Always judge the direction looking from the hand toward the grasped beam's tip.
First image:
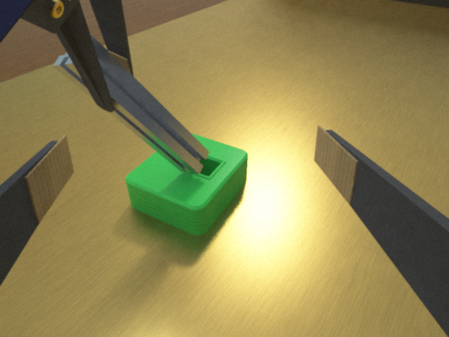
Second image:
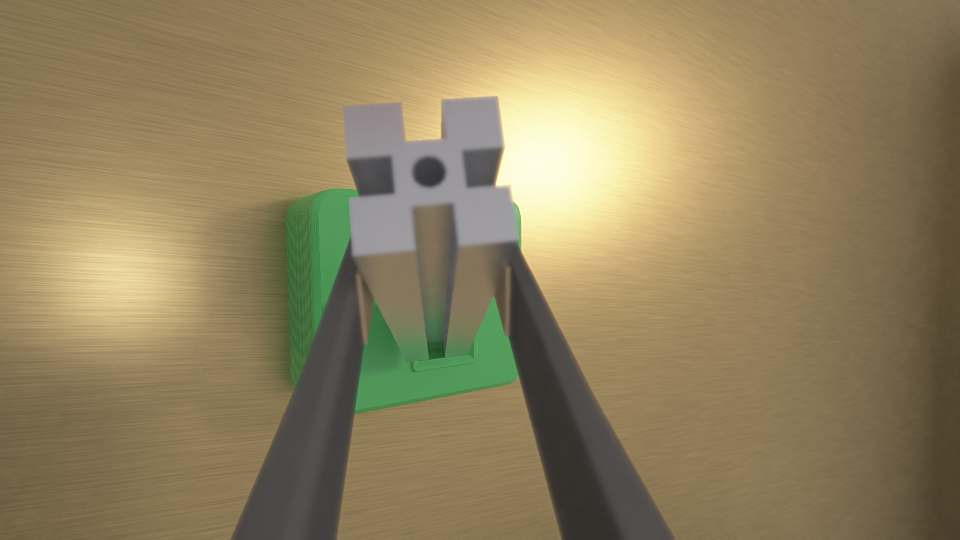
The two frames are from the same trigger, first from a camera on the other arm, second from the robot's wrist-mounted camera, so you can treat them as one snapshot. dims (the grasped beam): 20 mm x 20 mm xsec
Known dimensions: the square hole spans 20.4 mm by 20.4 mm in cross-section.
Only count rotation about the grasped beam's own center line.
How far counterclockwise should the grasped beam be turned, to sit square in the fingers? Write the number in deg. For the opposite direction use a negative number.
-2.9

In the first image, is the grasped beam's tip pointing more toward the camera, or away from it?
Away
